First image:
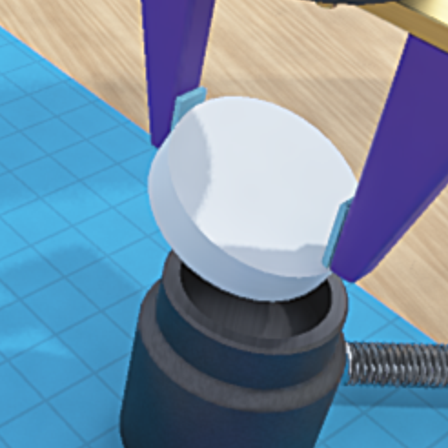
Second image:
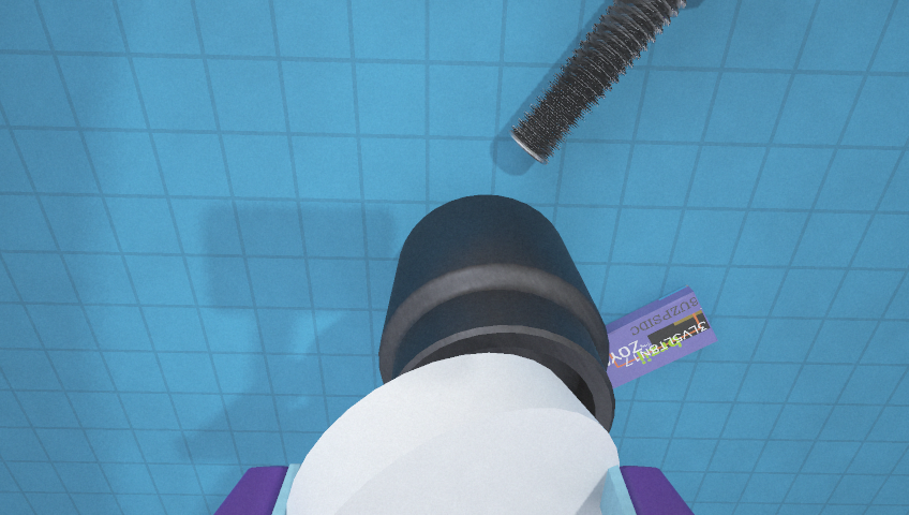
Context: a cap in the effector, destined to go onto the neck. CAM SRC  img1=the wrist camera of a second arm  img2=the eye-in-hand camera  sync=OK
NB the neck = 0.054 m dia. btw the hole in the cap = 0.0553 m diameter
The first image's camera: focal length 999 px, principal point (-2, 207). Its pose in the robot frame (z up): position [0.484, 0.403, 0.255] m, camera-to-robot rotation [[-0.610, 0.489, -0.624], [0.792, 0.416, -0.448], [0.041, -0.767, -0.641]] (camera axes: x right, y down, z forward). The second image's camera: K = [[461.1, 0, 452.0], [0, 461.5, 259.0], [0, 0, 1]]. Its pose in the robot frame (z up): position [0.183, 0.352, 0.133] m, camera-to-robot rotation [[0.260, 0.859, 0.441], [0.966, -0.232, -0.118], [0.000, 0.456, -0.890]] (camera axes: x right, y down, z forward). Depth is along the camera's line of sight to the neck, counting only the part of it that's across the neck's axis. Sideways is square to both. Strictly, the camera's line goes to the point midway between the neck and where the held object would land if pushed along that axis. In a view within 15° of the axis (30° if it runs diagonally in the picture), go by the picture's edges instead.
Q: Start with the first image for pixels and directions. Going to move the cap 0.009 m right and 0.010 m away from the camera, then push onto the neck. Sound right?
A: Not yet. That move goes the wrong way. Tilt the cap's back end 19° left and 12° away from the camera, pivoting on its leading end. Shift the cap 0.009 m right and 0.010 m toward the camera. Then slide it straight on.
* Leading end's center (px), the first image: (243, 208)
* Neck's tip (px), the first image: (255, 282)
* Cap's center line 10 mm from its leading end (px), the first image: (260, 190)
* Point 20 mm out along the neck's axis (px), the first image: (270, 231)
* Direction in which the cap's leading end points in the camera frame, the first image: [-0.27, 0.52, 0.81]
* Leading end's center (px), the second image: (446, 478)
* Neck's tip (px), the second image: (500, 422)
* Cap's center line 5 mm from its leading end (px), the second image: (455, 499)
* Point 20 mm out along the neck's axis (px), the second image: (510, 501)
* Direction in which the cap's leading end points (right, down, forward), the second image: [-0.37, -0.42, 0.83]
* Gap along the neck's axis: 0.018 m
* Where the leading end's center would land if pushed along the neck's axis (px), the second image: (446, 411)
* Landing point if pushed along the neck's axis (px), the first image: (232, 253)

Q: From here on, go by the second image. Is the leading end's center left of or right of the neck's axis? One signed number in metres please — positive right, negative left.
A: -0.012

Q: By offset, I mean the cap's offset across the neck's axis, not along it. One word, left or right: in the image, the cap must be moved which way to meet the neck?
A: right
